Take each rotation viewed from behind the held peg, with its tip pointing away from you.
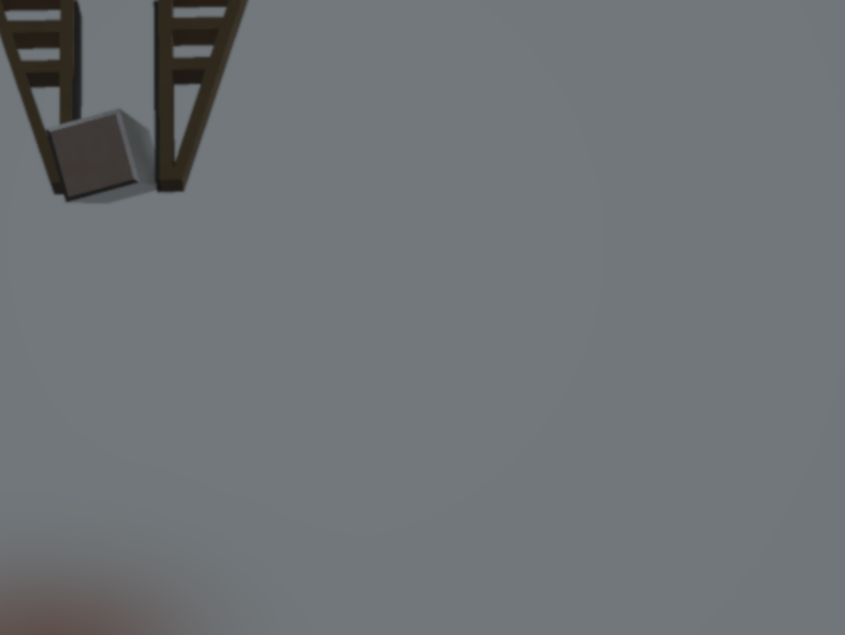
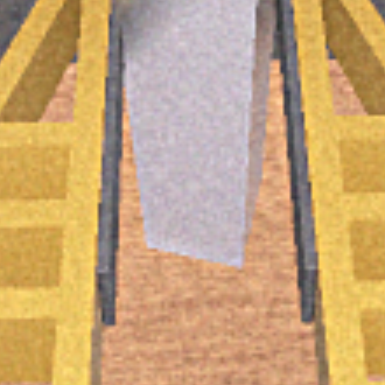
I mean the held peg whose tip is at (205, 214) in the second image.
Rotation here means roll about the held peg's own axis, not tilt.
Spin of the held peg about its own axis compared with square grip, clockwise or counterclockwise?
clockwise
